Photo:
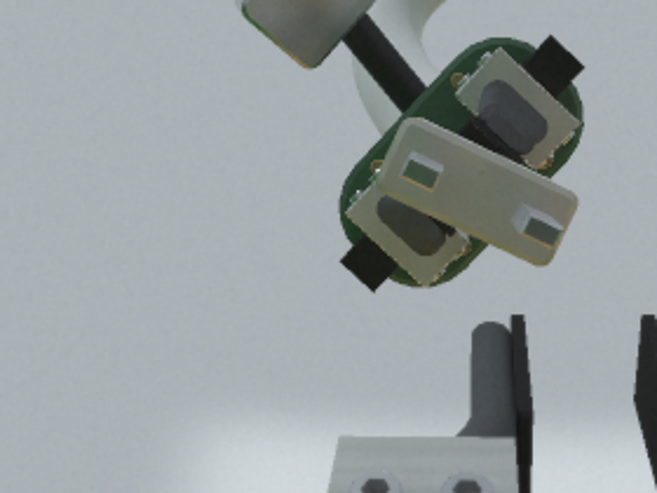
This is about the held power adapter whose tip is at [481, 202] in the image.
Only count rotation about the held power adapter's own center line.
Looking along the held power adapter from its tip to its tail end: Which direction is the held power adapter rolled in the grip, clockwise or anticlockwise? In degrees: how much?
anticlockwise, 18°
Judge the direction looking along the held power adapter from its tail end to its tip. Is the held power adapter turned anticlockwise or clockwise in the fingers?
clockwise
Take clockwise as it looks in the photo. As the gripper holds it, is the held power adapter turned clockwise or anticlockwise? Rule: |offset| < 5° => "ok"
anticlockwise
